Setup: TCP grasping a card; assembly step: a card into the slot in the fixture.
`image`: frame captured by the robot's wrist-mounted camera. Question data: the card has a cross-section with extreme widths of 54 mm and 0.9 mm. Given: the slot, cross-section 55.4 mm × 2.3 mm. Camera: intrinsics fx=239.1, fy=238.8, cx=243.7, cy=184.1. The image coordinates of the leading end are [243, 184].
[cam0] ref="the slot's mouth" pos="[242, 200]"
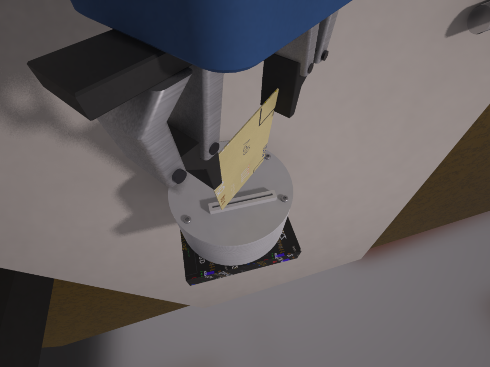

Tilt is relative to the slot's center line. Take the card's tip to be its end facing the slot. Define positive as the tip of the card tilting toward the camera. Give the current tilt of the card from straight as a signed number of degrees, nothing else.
-16
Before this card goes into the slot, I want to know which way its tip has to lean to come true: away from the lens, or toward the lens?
Toward the lens
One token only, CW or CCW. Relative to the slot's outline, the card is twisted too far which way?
CCW
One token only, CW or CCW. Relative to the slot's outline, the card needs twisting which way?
CW
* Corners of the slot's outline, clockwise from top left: [212, 205], [272, 193], [272, 195], [212, 207]
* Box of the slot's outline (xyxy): [212, 193, 272, 207]
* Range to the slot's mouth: 21.4 cm
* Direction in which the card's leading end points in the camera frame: [-0.01, 0.31, 0.95]
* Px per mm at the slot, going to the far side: 1.0
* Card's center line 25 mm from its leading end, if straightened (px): [243, 164]
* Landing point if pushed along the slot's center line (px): [243, 200]
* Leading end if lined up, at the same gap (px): [243, 183]
